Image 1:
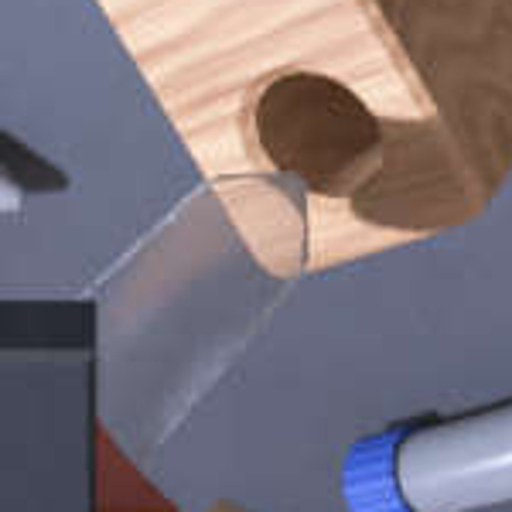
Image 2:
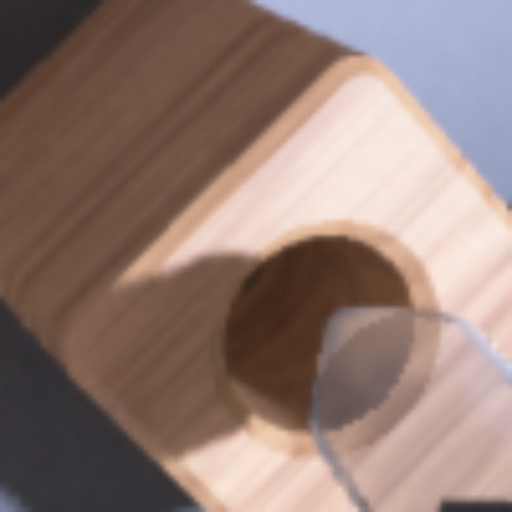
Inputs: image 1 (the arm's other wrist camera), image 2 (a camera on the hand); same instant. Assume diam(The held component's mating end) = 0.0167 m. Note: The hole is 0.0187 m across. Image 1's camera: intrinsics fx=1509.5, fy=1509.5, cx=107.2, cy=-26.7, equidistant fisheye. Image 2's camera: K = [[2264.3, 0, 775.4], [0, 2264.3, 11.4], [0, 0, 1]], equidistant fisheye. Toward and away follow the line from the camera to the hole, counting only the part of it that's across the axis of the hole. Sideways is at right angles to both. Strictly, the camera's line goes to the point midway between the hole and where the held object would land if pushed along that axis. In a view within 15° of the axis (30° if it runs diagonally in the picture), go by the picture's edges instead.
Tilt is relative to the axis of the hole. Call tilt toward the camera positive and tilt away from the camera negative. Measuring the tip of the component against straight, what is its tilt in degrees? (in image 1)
-8°
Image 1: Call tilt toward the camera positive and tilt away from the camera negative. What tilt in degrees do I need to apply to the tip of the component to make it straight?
+8°
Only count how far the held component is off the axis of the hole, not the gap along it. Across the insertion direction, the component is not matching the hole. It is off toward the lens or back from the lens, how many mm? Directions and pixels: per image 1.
Back from the lens, 2.5 mm.
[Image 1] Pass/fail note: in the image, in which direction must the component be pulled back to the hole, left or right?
Left
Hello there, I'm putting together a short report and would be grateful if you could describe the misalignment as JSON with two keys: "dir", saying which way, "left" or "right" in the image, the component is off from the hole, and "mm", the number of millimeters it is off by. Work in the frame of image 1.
{"dir": "right", "mm": 1.9}
